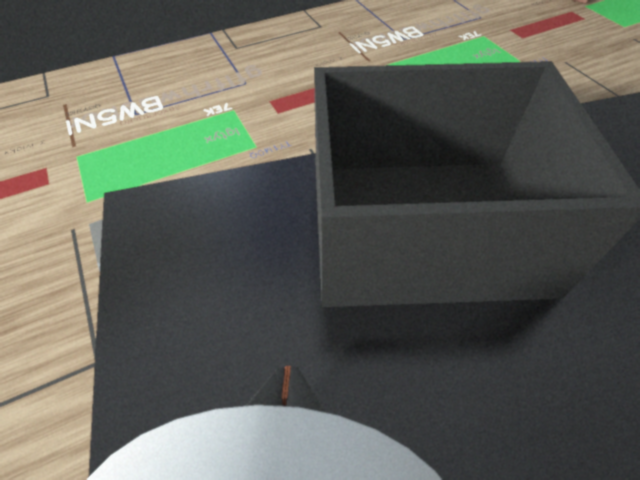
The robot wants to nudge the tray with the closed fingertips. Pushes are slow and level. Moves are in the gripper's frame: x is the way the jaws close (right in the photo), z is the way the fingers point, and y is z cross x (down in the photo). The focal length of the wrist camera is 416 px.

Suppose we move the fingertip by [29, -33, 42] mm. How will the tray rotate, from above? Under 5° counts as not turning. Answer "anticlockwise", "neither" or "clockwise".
clockwise
